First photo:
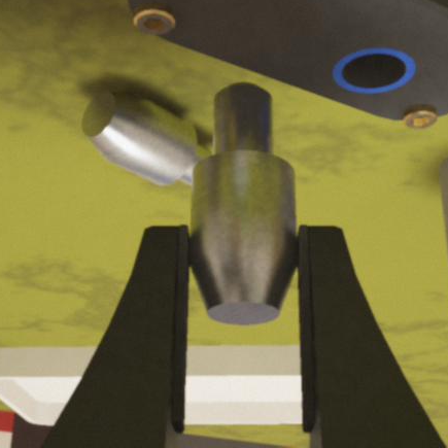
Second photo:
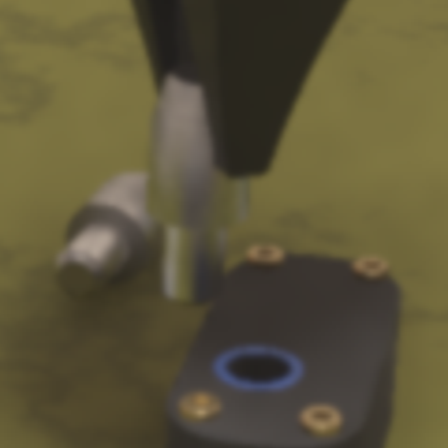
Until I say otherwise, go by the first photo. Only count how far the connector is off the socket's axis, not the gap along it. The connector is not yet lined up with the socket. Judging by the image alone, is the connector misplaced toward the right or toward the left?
Toward the left
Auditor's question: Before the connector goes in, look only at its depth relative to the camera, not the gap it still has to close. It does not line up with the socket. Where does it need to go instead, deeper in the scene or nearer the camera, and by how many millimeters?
Nearer the camera, 0.8 mm
